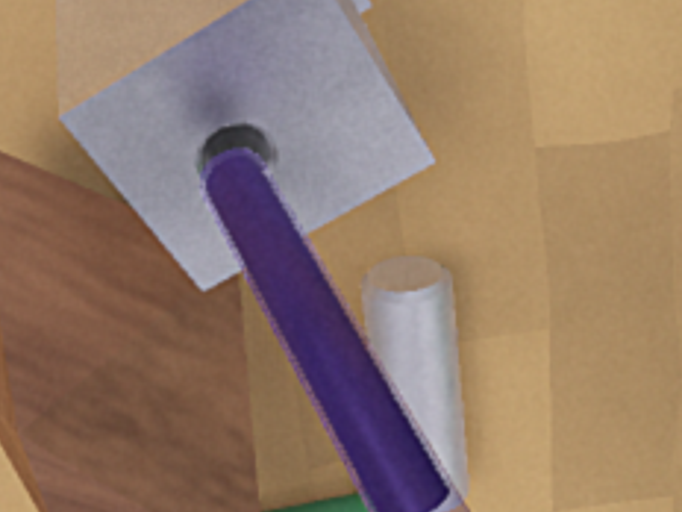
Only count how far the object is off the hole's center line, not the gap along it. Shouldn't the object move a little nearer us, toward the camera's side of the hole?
No
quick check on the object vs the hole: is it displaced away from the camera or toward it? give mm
toward the camera, 3.7 mm
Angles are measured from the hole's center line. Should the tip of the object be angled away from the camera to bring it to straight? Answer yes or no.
yes
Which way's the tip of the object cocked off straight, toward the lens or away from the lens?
Toward
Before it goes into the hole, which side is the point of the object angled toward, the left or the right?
It's angled toward the left.
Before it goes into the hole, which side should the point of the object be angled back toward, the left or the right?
It should be angled back toward the right.
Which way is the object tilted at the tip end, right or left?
Left
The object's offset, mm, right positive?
-1.5 mm
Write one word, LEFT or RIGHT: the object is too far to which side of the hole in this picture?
LEFT
